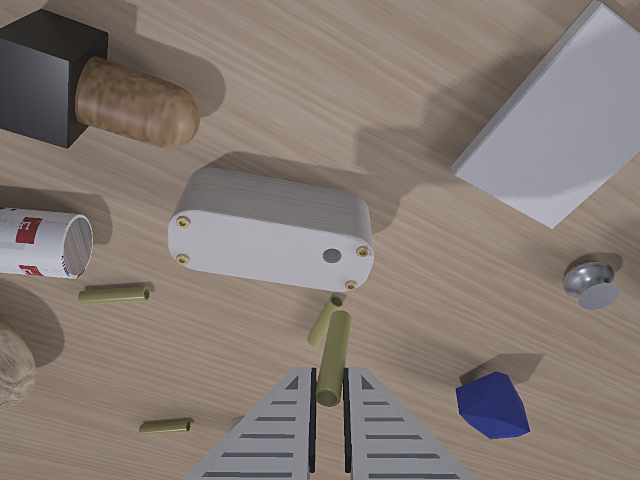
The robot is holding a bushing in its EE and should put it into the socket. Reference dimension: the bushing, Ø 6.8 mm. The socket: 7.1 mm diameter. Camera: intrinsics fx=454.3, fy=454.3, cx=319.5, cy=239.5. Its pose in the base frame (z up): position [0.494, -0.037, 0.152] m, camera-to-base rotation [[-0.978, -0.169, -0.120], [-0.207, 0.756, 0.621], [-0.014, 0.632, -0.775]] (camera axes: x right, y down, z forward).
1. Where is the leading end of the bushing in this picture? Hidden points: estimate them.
(341,318)

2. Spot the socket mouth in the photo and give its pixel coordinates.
(332,256)

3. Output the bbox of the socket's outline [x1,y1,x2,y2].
[322, 248, 341, 263]

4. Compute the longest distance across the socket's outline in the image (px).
19 px

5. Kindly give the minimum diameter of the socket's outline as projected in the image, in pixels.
15 px

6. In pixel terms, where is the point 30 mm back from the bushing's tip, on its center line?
(328,392)

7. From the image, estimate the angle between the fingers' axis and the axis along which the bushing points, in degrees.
12°

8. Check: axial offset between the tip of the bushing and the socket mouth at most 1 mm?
no

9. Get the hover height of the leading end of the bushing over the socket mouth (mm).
27.1 mm

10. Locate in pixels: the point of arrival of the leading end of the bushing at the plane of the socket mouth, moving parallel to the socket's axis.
(339,261)

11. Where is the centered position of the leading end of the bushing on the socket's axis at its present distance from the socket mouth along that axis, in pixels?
(332,312)

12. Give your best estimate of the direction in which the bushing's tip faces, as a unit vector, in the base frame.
[-0.17, 0.12, -0.98]

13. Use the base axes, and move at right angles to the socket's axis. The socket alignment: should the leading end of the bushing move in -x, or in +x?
+x

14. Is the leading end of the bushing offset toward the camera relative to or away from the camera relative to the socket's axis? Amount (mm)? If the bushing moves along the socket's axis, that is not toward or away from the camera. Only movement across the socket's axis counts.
away, 2.9 mm

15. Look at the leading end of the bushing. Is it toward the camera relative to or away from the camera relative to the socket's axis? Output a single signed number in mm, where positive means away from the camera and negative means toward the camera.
+2.9

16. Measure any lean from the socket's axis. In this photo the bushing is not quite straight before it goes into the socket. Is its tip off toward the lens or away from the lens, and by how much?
Away from the lens, 9°

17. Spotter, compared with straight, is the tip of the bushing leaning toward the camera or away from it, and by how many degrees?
Away from the camera, 9°

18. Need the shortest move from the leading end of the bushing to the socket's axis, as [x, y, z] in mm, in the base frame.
[3.3, -2.2, 0.0]

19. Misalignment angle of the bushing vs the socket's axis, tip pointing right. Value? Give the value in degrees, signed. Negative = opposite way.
+8

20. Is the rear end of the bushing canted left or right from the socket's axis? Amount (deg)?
left, 8°

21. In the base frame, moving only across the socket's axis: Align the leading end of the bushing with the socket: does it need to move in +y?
no
